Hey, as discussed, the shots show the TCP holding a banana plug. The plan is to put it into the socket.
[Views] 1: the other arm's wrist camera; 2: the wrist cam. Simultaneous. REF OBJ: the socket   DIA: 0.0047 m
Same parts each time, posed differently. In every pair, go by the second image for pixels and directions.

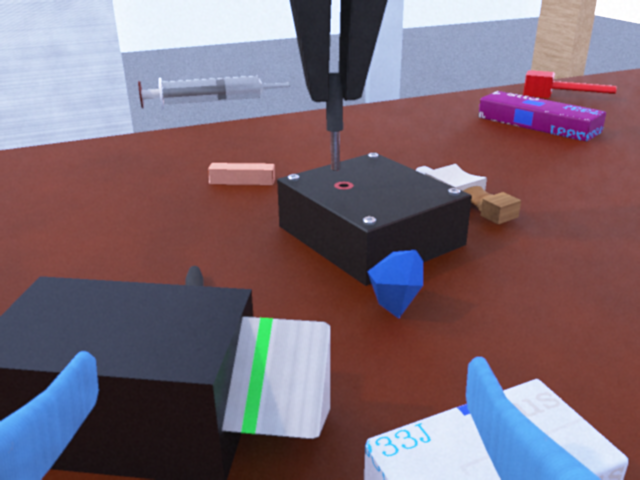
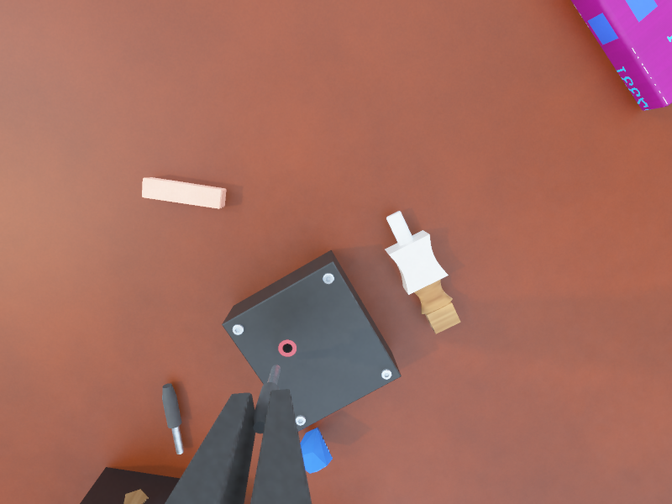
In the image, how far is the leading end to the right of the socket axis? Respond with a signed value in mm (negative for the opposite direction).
-3.1

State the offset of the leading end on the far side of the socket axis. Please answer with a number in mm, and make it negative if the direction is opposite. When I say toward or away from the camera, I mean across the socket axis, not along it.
5.5

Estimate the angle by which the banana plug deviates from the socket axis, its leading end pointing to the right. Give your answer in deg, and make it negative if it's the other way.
1

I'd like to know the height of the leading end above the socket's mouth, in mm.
9.5

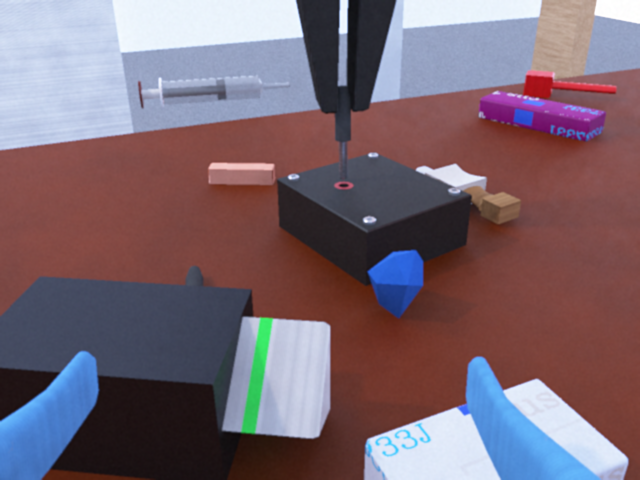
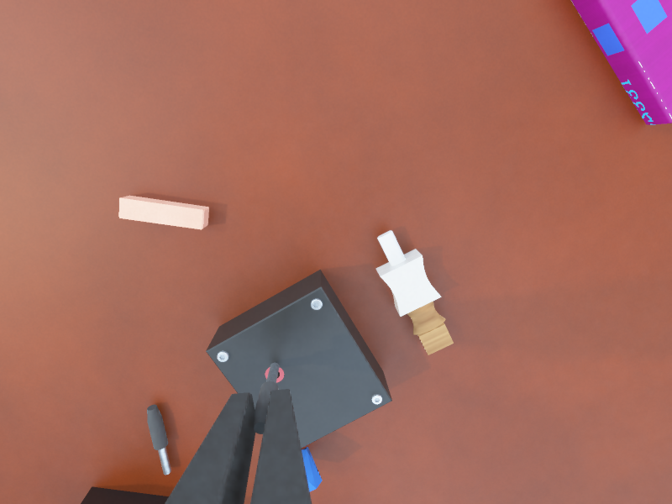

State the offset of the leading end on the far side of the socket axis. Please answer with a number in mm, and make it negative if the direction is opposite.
-5.0

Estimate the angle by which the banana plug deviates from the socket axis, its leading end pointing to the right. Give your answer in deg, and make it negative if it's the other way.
1

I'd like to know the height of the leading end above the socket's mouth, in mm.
1.4

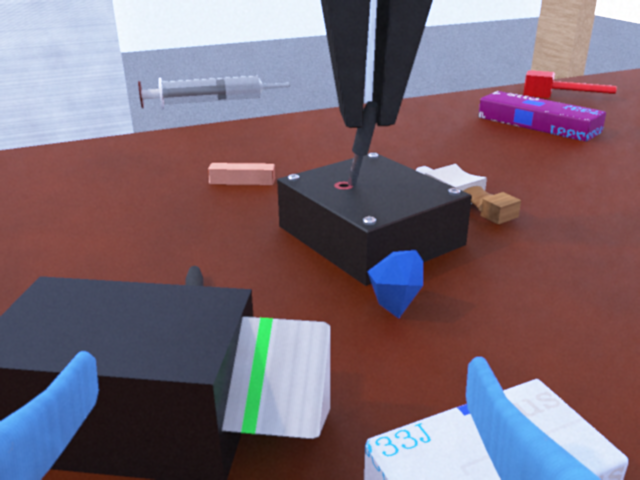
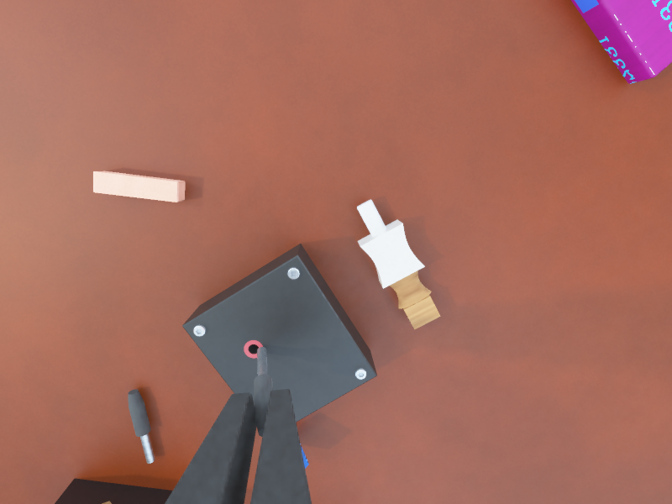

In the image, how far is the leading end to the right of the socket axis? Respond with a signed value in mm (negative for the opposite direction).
3.3

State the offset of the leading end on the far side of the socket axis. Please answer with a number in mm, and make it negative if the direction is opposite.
-1.2

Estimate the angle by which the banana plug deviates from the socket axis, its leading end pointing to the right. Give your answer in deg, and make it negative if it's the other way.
-14

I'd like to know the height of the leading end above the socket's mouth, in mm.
0.6

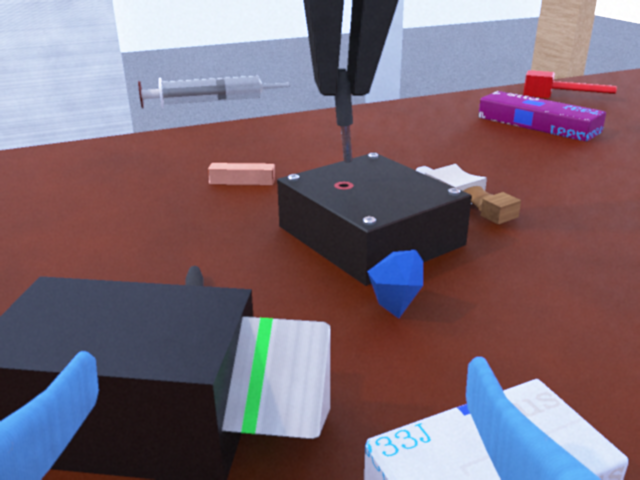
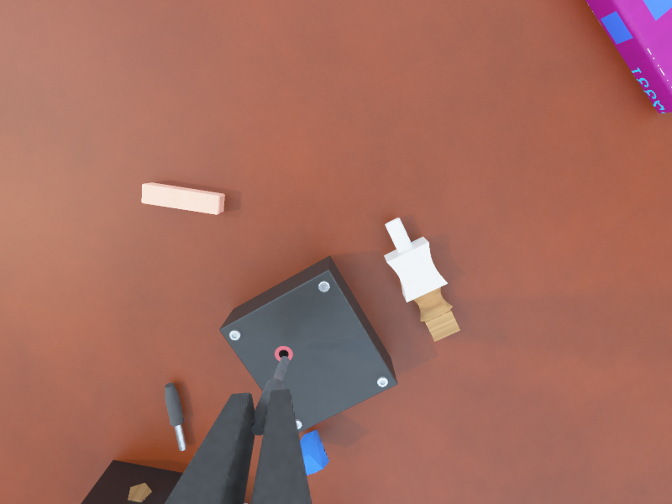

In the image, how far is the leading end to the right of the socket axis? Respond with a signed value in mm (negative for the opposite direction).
1.3

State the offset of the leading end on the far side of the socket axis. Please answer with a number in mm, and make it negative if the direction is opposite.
-3.7

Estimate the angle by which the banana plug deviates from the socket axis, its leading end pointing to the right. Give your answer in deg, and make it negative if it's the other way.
4

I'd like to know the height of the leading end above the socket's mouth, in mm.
10.2

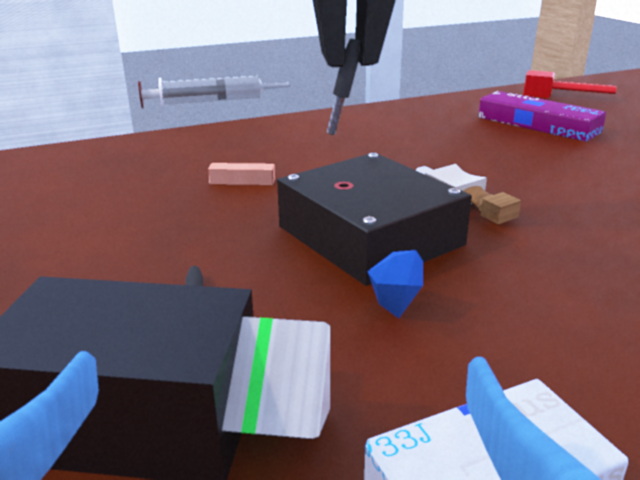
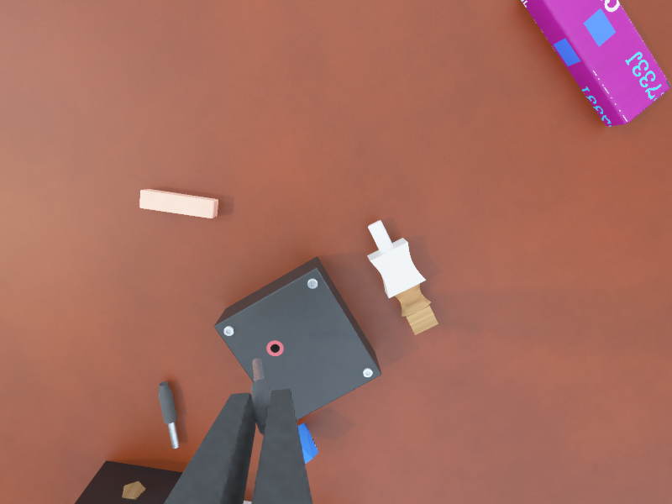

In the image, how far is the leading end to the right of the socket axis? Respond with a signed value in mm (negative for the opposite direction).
-6.5

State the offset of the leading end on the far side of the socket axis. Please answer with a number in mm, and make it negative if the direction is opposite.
-3.5

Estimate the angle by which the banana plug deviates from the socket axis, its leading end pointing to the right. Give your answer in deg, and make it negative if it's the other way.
-14

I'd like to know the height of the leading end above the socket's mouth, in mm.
22.5
